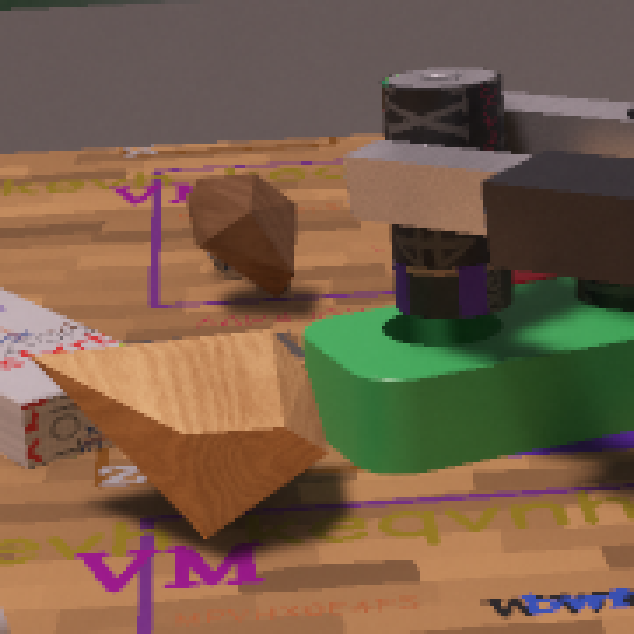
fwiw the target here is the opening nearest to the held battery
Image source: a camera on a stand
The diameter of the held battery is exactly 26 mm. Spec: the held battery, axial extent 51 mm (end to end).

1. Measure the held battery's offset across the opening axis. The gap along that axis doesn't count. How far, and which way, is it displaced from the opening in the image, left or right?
2.9 mm right
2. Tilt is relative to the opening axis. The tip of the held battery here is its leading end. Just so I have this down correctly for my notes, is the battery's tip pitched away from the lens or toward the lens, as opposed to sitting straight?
Toward
